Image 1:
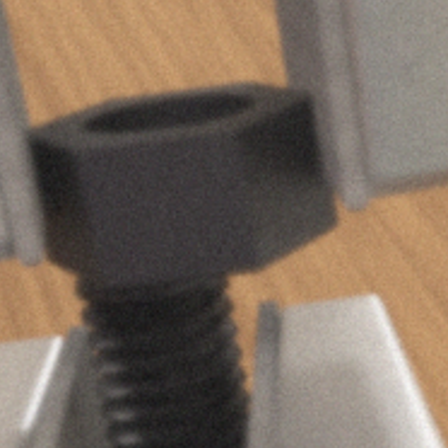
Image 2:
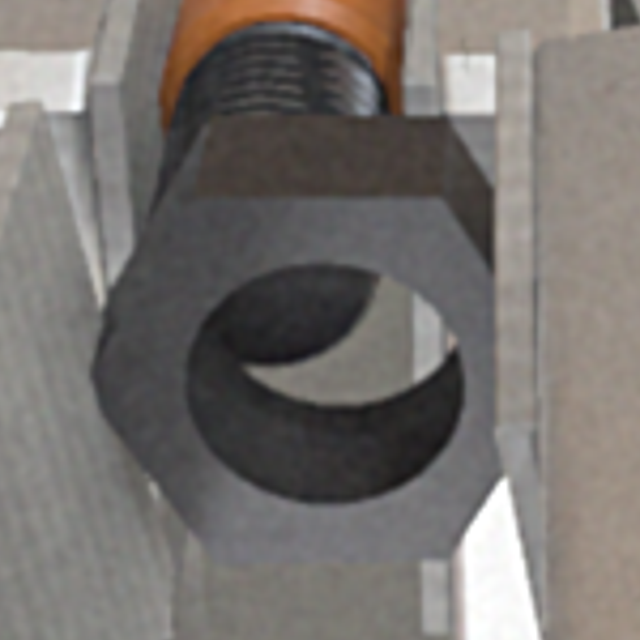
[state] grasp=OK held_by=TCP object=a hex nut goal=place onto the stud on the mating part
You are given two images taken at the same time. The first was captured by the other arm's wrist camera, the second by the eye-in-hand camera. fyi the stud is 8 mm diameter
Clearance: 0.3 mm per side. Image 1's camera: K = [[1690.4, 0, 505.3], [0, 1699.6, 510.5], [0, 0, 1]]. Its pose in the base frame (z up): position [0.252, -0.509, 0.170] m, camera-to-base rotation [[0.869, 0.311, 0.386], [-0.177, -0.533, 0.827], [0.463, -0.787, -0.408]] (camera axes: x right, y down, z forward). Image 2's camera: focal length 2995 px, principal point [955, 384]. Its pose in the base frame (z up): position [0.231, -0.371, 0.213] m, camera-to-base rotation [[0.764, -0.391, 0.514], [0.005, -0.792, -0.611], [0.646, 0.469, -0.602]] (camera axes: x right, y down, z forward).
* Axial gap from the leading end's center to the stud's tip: 0.8 mm
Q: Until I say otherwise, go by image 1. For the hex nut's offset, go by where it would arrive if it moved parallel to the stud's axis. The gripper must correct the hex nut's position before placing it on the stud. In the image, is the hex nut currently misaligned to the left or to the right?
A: To the right
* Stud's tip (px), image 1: [149, 267]
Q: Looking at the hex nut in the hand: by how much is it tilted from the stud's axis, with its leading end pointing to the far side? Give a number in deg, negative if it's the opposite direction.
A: 0
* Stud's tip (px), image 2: [261, 269]
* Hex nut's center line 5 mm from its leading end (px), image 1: [175, 149]
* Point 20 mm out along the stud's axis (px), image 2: [208, 590]
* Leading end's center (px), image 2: [337, 290]
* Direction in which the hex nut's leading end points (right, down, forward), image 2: [-0.13, -0.47, 0.87]
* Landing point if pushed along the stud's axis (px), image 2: [338, 279]
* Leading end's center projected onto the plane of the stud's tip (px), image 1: [197, 263]
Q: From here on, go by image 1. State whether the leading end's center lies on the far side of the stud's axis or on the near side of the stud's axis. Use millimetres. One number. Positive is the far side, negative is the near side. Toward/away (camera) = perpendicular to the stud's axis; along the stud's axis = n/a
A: -0.7
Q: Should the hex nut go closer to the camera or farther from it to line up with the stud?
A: Farther
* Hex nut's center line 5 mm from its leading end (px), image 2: [329, 360]
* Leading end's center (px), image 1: [194, 248]
